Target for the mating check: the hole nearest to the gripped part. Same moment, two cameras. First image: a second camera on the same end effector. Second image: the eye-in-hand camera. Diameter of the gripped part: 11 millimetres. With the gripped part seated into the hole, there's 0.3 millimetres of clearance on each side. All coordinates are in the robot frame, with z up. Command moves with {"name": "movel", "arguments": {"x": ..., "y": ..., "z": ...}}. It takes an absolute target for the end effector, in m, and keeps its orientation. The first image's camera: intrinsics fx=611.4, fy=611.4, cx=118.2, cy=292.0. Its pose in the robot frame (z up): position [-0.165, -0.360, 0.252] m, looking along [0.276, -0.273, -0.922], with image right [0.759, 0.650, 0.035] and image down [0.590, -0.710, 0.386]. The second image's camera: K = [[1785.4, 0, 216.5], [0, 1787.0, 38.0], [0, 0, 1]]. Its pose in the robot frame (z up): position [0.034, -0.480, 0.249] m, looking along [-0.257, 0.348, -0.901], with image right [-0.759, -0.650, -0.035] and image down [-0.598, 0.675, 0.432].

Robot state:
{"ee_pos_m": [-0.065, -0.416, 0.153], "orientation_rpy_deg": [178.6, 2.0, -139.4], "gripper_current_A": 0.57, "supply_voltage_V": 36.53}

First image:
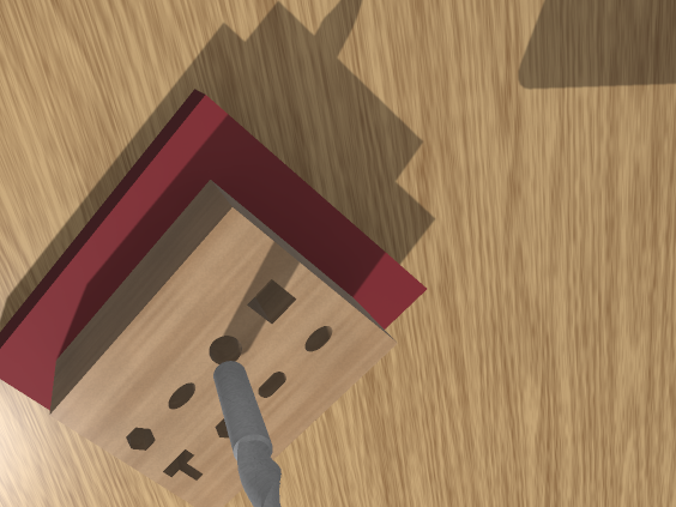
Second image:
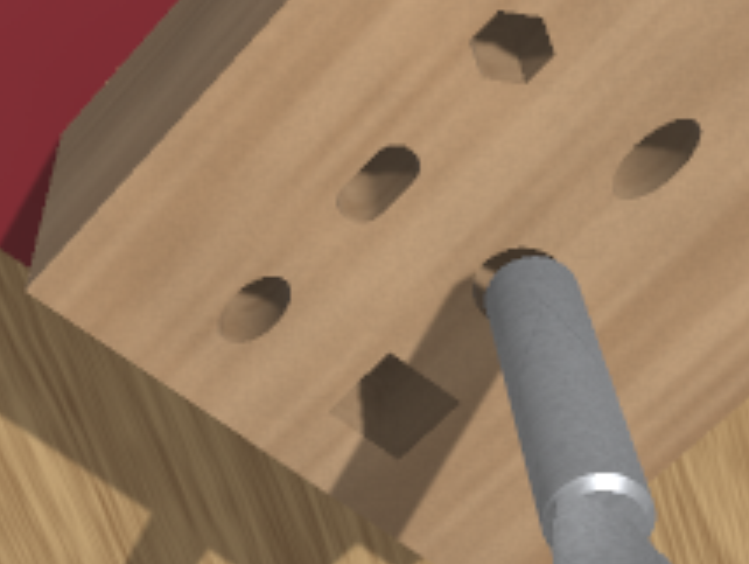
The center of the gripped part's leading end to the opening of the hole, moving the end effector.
{"name": "movel", "arguments": {"x": -0.068, "y": -0.413, "z": 0.145}}
